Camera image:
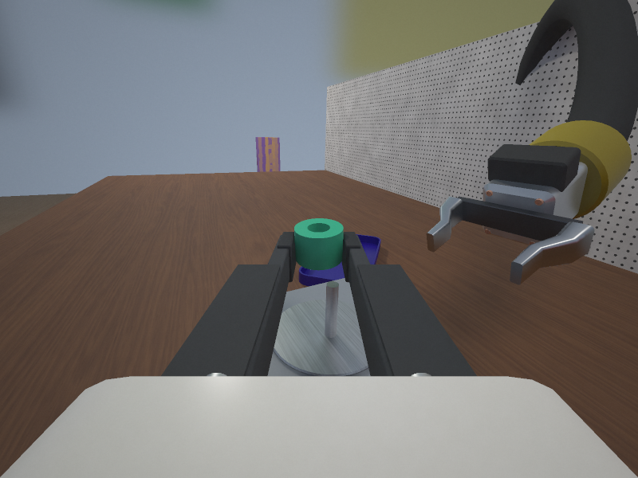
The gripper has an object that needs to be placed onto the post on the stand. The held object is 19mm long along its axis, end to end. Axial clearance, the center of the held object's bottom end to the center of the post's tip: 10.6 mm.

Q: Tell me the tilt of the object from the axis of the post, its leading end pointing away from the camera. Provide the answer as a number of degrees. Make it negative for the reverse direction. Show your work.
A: If it were straight, the object would be seen about 66° from end-on
It's seen about 60° from end-on
Its top leans 66 - 60 = 6° towards the camera, so its leading end points away from the camera
=> 6
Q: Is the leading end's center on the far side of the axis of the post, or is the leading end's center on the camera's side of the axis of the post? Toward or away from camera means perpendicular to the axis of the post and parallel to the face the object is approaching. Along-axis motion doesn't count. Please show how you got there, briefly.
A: Leading end at (319, 258), post at (332, 284)
Gap along the axis ≈ 10.6 mm
Pushed straight on, it lands at (318, 274)
Its miss has a component of 9.2 px away from the camera
Scale that way ≈ 0.85 px/mm
Offset = 9.2 / 0.85 = 10.8 mm
=> Far side
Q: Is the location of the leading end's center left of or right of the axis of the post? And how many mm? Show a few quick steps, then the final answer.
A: Leading end at (319, 258), post at (332, 284)
Gap along the axis ≈ 10.6 mm
Pushed straight on, it lands at (318, 274)
Its miss has a component of 14.3 px left
Scale that way ≈ 1.76 px/mm
Offset = 14.3 / 1.76 = 8.1 mm
=> 8.1 mm left
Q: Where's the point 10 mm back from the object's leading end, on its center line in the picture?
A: (318, 242)
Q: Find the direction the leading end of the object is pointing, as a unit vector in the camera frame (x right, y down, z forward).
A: [0.01, 0.90, 0.44]
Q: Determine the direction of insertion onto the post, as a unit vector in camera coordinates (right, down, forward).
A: [-0.02, 0.94, 0.35]
